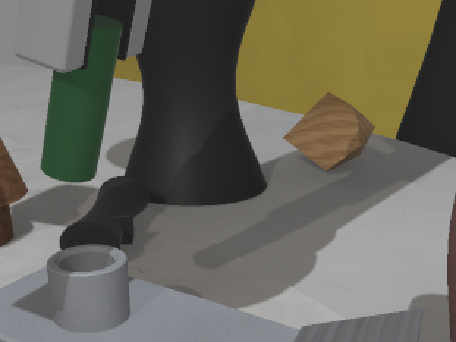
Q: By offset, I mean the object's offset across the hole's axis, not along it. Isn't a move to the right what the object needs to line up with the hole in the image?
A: Yes
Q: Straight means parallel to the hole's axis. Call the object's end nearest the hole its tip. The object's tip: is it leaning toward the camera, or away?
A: away
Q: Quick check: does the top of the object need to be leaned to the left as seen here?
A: Yes.
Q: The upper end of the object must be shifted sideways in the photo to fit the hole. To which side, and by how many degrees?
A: Left, 13°
